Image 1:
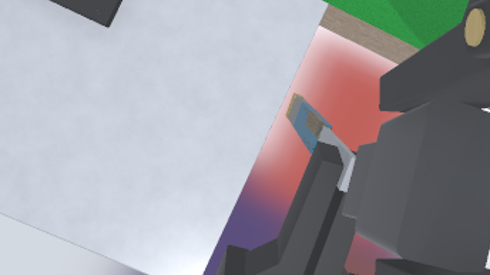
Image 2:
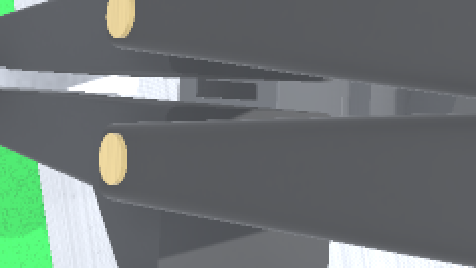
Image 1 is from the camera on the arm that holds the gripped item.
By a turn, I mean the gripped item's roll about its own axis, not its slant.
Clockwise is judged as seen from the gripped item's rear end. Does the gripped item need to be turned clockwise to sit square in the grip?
no
